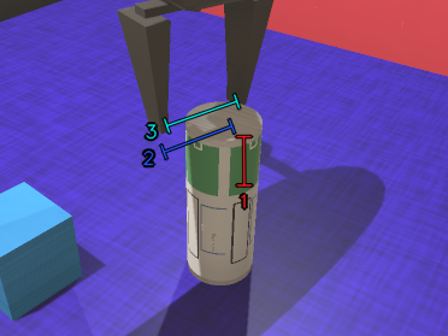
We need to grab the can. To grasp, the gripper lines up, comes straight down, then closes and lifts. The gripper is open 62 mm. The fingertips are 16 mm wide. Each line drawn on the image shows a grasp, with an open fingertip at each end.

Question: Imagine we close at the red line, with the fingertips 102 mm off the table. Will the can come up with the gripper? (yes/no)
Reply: yes
